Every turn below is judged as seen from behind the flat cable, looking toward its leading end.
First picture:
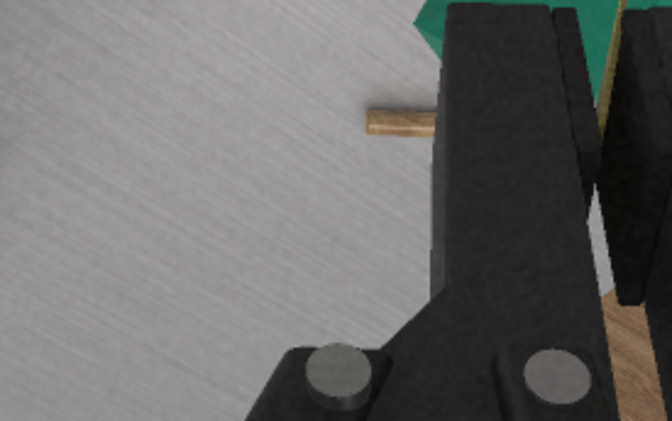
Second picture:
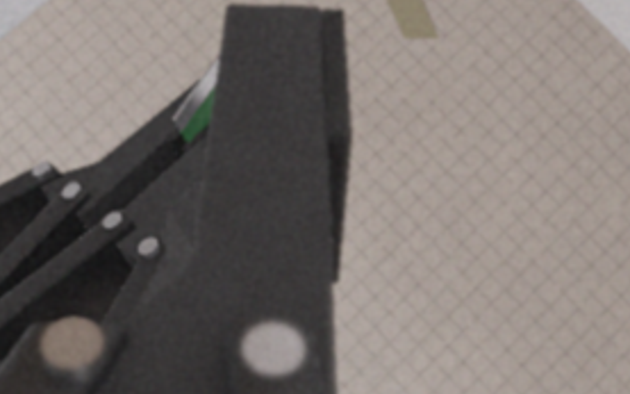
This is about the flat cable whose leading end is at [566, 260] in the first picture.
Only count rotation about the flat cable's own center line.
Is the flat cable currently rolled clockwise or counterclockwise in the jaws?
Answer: clockwise
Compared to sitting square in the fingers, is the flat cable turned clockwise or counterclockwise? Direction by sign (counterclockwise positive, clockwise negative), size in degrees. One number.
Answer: -15
